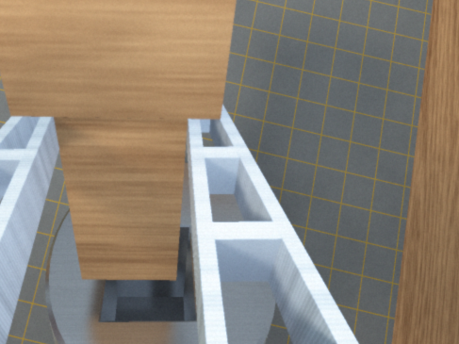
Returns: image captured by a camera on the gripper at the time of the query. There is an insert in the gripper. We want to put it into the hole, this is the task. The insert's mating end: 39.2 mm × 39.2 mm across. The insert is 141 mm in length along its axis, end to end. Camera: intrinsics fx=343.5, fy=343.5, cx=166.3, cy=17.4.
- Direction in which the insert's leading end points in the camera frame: [-0.02, 0.88, 0.47]

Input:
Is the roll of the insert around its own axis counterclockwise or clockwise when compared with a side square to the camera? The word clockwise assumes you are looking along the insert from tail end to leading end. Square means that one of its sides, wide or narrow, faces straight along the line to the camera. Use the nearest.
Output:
Clockwise
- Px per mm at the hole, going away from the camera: 2.3
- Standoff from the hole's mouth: 16.5 mm
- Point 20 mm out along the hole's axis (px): (150, 241)

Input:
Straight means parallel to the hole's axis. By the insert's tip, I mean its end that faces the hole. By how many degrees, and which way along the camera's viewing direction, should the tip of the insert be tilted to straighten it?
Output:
2.4° toward the camera
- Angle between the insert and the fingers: 93.5°
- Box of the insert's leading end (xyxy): [85, 196, 173, 278]
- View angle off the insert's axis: 30.0°
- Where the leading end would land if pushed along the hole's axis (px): (133, 254)
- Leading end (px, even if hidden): (133, 233)

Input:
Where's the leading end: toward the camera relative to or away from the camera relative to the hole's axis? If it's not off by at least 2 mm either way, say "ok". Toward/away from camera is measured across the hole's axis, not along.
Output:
Away

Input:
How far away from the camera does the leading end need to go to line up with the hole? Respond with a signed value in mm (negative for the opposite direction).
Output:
-6.4
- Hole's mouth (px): (149, 267)
